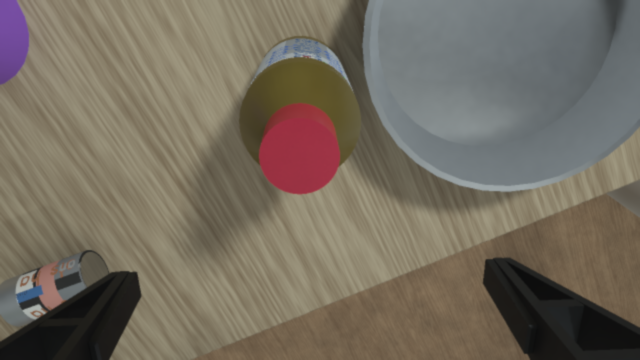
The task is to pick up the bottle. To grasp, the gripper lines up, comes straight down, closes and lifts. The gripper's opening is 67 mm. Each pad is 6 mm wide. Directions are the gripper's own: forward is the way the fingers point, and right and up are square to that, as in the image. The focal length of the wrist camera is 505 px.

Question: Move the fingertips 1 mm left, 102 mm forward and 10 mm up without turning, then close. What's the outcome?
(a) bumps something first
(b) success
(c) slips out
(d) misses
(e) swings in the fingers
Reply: c

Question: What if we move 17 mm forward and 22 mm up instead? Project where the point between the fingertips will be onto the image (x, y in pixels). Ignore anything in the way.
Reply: (308, 141)

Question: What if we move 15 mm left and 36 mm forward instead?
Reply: (254, 202)
